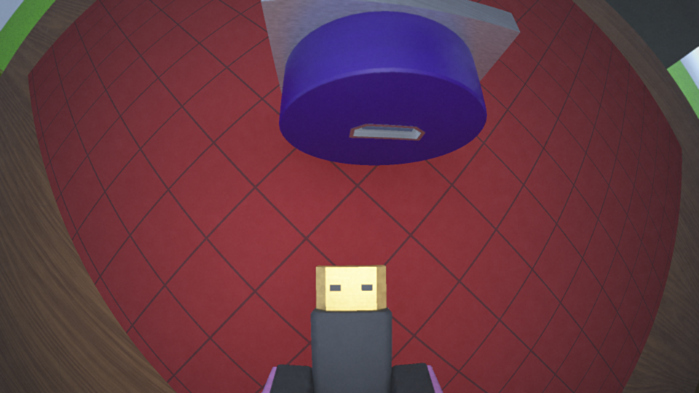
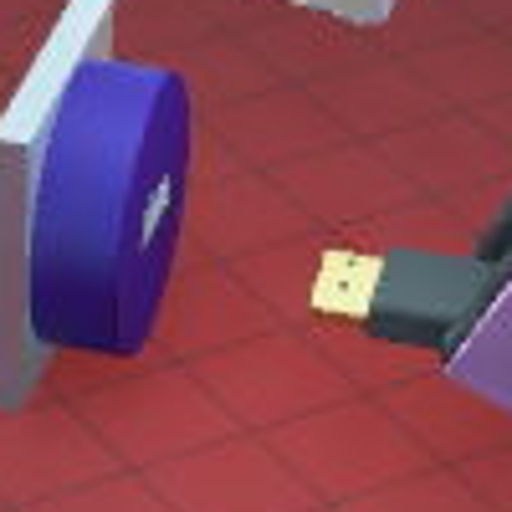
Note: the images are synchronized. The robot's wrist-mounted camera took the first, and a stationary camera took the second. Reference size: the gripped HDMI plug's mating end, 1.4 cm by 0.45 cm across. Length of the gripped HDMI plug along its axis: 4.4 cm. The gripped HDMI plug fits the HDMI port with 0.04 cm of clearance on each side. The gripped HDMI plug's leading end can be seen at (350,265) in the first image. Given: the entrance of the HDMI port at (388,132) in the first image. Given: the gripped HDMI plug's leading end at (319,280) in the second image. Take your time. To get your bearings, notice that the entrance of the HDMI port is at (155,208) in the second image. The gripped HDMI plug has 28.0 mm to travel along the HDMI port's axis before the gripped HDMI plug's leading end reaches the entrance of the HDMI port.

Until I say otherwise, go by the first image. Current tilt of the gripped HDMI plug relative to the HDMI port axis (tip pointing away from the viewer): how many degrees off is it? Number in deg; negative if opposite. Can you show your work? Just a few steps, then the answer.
Tip at (350,265)
20 mm back along its center line: (351,359)
If it were straight, that would be at (351,359)
The difference has a component of 0.0 px away from the viewer
At about 1.68 px/mm, that's 0.0 / 1.68 = 0.0 mm
Its rear end leans asin(0.0 / 20) = 0° that way
Final answer: 0
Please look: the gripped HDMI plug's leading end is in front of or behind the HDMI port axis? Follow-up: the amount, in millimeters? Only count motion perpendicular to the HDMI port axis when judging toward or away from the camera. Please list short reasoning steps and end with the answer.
The first image: tip at (350,265), HDMI port at (388,132)
The second image: tip at (319,280), HDMI port at (155,208)
Let g be the gap along the axis, d the offset away from the first image's camera, and s the offset to the right in the first image
s ≈ -8.5 mm
In the first image it looks 25.6 mm out along the axis: 0.91 g + 0.42 d + 0.03 s = 25.6
In the second image it looks 6.6 mm across the axis (down is positive): 0.74 d - 0.67 s = 6.6
Solving: g = 27.8 mm, d = 1.2 mm
Final answer: 1.2 mm behind
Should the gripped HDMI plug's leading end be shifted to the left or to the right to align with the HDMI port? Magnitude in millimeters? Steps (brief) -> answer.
Tip at (350,265), HDMI port at (388,132)
Gap along the axis ≈ 28.0 mm
Pushed straight in, it lands at (349,135)
Its miss has a component of 38.8 px to the left
Scale that way ≈ 4.57 px/mm
Offset = 38.8 / 4.57 = 8.5 mm
Final answer: 8.5 mm right
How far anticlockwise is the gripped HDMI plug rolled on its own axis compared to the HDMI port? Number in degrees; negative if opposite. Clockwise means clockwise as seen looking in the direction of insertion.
5
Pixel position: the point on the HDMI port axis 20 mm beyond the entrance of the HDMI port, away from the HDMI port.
(392,224)
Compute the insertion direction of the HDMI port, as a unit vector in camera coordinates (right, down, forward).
[-0.01, -0.98, 0.21]
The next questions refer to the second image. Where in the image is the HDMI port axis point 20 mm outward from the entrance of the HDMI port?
(281,230)
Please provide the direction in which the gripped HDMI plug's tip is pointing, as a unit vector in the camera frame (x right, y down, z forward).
[-0.95, -0.16, 0.27]
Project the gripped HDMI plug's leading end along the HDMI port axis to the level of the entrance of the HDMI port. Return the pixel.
(141,249)
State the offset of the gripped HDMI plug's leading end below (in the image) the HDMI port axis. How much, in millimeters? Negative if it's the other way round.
6.6
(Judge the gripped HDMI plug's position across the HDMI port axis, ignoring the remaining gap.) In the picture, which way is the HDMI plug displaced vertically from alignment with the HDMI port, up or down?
Down
